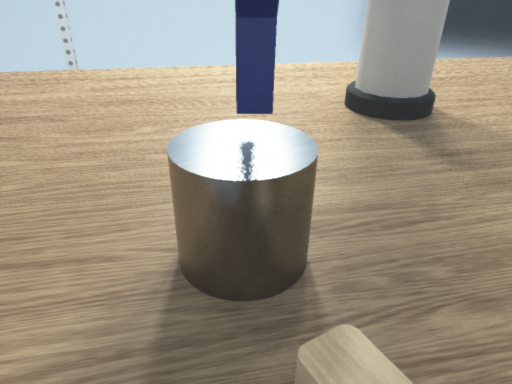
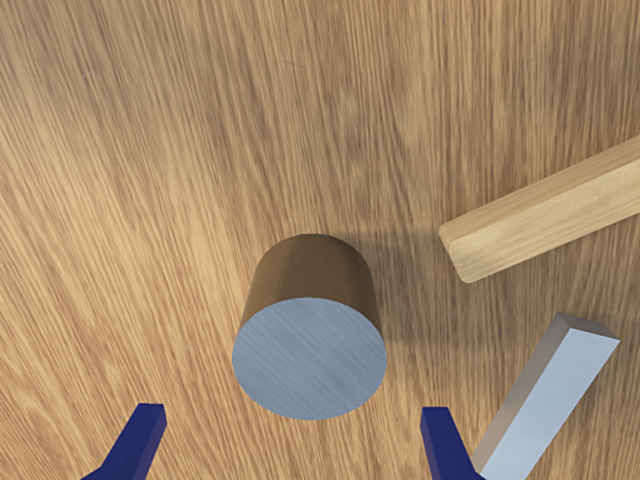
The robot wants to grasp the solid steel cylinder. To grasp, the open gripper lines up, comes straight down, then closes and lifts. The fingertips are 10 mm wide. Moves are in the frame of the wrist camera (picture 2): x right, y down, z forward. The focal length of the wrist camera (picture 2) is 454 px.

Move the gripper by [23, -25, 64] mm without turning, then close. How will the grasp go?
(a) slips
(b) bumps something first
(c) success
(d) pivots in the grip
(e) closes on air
b
